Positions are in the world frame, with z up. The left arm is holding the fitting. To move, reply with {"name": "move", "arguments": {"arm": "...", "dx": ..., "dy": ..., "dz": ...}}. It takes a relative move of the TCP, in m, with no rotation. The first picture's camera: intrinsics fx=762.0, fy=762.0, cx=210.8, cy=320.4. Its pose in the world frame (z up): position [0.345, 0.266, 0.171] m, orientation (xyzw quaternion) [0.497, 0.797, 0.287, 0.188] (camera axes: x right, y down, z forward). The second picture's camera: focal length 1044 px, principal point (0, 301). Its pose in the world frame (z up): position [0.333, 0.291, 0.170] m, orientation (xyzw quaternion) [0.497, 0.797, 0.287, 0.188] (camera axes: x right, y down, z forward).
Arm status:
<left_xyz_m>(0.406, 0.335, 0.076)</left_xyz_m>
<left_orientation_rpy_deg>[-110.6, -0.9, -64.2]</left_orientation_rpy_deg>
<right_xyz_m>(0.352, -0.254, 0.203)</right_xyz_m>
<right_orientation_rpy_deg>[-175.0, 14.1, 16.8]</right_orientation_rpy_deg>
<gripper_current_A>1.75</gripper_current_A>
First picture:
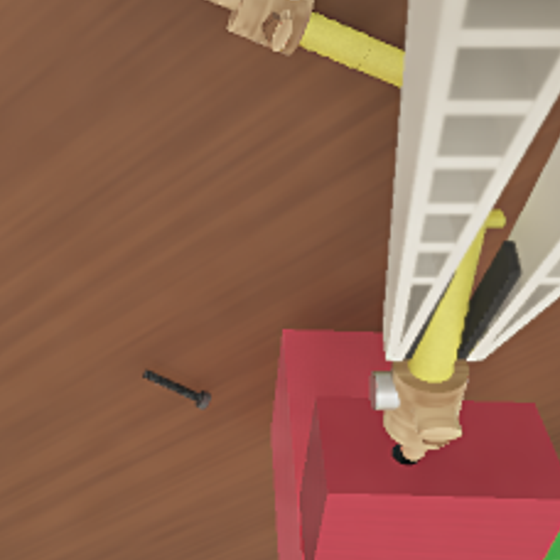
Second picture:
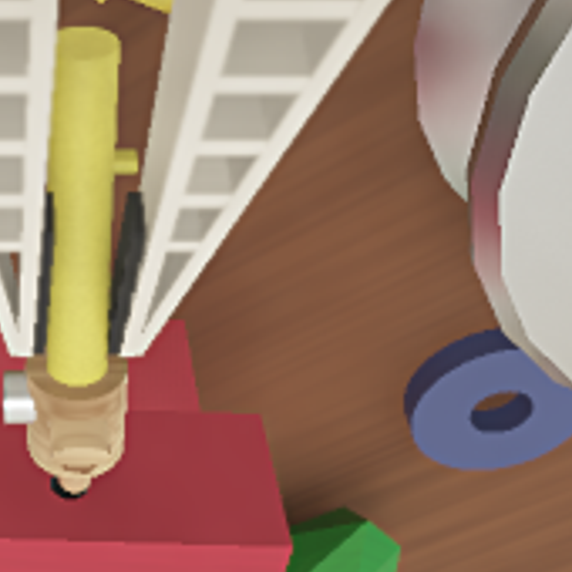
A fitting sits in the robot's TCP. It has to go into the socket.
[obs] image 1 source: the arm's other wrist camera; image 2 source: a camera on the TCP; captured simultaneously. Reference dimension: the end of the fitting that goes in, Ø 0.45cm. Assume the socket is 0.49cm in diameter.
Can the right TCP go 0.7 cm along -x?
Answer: {"name": "move", "arguments": {"arm": "right", "dx": -0.007, "dy": 0.000, "dz": 0.000}}
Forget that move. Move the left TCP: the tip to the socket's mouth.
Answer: {"name": "move", "arguments": {"arm": "left", "dx": 0.002, "dy": 0.001, "dz": -0.002}}
